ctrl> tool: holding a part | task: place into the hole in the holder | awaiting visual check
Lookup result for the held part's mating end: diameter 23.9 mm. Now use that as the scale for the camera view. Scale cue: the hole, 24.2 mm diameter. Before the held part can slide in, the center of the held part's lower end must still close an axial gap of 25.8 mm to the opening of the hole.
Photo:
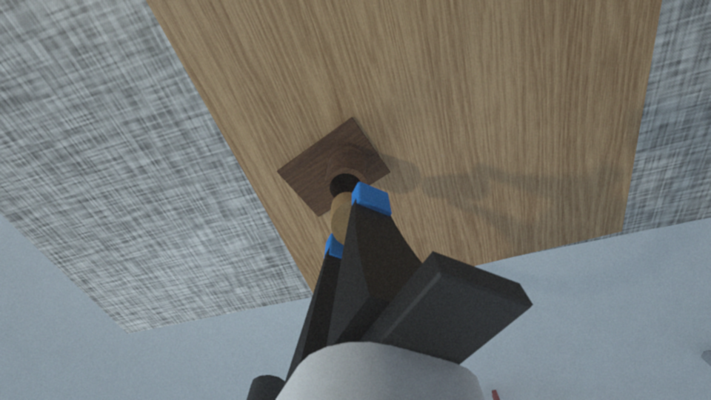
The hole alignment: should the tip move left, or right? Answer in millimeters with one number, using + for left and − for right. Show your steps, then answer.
Tip at [346, 207], hole at [345, 188]
Gap along the axis ≈ 25.8 mm
Pushed straight in, it lands at [347, 189]
Its miss has a component of 1.5 px right
Scale that way ≈ 1.36 px/mm
Offset = 1.5 / 1.36 = 1.1 mm
Answer: 1.1

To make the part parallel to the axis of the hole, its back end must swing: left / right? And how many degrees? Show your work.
Tip at [346, 207]
10 mm back along its center line: [348, 210]
If it were straight, that would be at [346, 215]
The difference has a component of 2.0 px right
At about 1.61 px/mm, that's 2.0 / 1.61 = 1.2 mm
Its back end leans asin(1.2 / 10) = 7° that way, so its tip points left
Answer: left, 7 degrees

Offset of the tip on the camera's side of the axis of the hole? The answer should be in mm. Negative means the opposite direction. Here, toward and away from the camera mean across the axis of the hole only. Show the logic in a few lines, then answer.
Tip at [346, 207], hole at [345, 188]
Gap along the axis ≈ 25.8 mm
Pushed straight in, it lands at [347, 189]
Its miss has a component of 0.8 px farther from the camera
Scale that way ≈ 1.21 px/mm
Offset = 0.8 / 1.21 = 0.7 mm
Answer: -0.7

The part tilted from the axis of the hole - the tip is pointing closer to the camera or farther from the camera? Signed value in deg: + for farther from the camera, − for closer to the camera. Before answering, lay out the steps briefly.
Tip at [346, 207]
10 mm back along its center line: [348, 210]
If it were straight, that would be at [346, 215]
The difference has a component of 4.3 px closer to the camera
At about 1.36 px/mm, that's 4.3 / 1.36 = 3.2 mm
Its back end leans asin(3.2 / 10) = 19° that way, so its tip points farther from the camera
Answer: 19
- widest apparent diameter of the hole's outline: 33 px
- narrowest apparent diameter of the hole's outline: 29 px
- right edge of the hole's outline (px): [362, 189]
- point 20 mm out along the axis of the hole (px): [345, 201]
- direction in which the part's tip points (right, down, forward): [-0.14, -0.19, 0.97]
